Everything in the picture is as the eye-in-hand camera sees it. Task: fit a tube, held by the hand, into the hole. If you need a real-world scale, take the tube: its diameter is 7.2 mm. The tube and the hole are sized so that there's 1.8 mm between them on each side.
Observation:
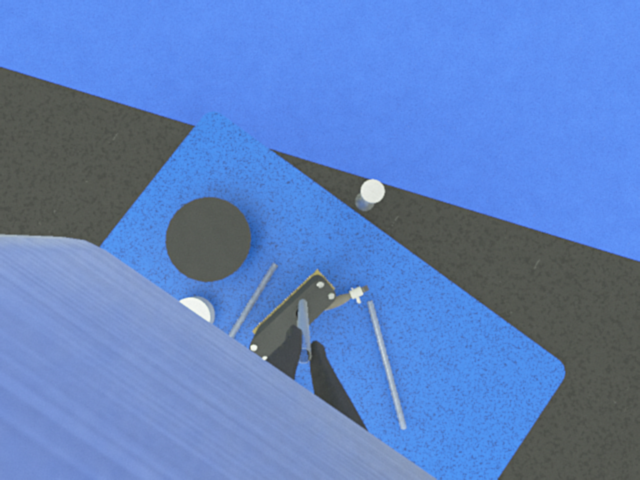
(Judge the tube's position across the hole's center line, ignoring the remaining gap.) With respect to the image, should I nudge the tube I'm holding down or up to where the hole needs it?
down
